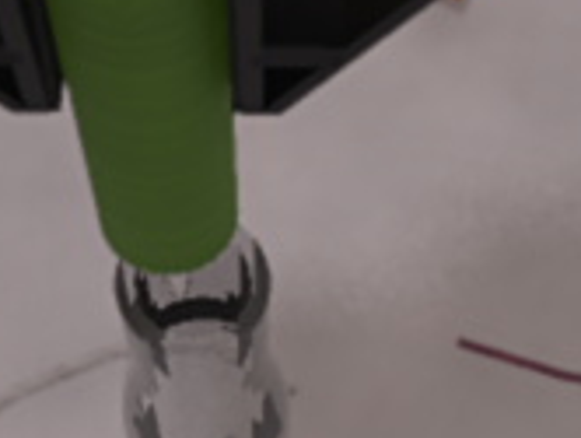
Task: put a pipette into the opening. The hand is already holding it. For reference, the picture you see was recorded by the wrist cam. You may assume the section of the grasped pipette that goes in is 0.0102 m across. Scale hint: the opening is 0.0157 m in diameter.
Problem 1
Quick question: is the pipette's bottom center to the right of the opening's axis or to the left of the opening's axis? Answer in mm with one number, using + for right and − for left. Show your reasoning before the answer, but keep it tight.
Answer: Bottom at (180, 292), opening at (192, 281)
Gap along the axis ≈ 1.0 mm
Pushed straight in, it lands at (180, 295)
Its miss has a component of 13.6 px left
Scale that way ≈ 7.52 px/mm
Offset = 13.6 / 7.52 = 1.8 mm
Answer: -1.8
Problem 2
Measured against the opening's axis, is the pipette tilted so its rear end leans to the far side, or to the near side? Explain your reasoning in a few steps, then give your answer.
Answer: If it were straight, the pipette would be seen about 23° from end-on
It's seen about 27° from end-on
Its rear end leans 27 - 23 = 4° to the far side, so its bottom points to the near side
Answer: far side
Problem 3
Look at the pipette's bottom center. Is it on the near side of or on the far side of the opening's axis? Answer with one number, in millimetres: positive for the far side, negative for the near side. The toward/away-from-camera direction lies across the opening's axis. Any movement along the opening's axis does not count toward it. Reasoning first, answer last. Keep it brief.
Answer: Bottom at (180, 292), opening at (192, 281)
Gap along the axis ≈ 1.0 mm
Pushed straight in, it lands at (180, 295)
Its miss has a component of 12.5 px to the near side
Scale that way ≈ 7.04 px/mm
Offset = 12.5 / 7.04 = 1.8 mm
Answer: -1.8
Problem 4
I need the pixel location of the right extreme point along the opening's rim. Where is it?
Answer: (251, 275)
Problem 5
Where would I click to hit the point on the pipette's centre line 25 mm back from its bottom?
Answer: (165, 192)
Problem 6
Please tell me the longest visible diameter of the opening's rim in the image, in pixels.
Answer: 118
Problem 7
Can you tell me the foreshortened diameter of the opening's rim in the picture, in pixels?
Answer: 109
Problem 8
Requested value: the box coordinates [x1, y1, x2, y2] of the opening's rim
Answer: [133, 227, 251, 337]
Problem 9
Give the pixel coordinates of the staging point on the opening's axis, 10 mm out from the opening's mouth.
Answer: (189, 249)
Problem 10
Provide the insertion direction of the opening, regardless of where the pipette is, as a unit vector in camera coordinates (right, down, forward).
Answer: [-0.02, 0.21, 0.98]
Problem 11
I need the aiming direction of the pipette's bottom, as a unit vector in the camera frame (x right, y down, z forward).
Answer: [-0.01, 0.27, 0.96]
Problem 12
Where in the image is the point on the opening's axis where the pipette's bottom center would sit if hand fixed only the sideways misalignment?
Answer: (192, 278)
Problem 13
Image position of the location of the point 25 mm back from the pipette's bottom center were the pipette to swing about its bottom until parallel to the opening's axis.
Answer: (168, 204)
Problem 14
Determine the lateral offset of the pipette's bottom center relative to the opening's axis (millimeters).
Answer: 2.5
